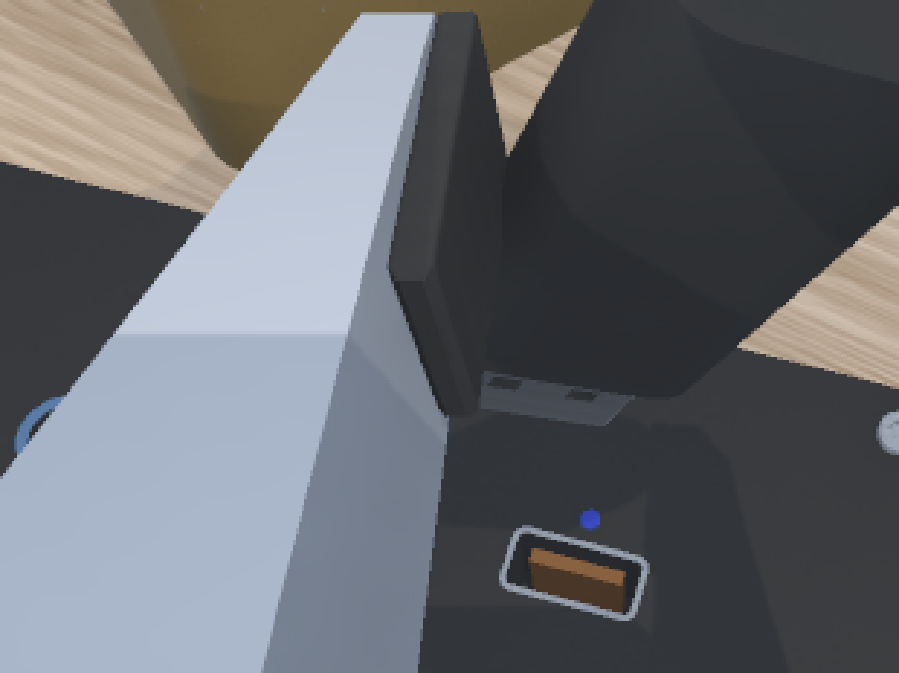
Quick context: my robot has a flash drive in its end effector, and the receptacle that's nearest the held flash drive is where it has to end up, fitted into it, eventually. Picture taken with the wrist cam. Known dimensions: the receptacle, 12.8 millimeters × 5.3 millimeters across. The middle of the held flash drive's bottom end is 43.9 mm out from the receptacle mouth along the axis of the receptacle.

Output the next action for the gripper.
Swing the flash drive's rear end 17° left and 8° farther from the camera, pivoting on its bottom. Turn it 14° clockwise, as seen from its rear end. Move the flash drive 2 mm right. Then guide it straight in.

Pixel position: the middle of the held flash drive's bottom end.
(525, 384)

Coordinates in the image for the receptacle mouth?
(574, 572)

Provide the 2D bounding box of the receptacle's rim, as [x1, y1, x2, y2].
[503, 530, 644, 616]

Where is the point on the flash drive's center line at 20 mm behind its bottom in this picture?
(615, 273)

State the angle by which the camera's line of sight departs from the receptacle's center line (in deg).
18

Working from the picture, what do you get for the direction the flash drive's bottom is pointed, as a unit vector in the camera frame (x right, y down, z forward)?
[-0.39, 0.47, 0.79]

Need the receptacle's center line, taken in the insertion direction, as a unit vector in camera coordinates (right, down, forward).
[-0.07, 0.59, 0.80]

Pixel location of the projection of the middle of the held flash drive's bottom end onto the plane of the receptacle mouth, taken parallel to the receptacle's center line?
(549, 580)

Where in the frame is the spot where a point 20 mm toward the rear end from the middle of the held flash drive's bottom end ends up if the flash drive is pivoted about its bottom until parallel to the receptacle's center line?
(506, 233)

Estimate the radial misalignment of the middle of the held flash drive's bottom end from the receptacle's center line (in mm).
3
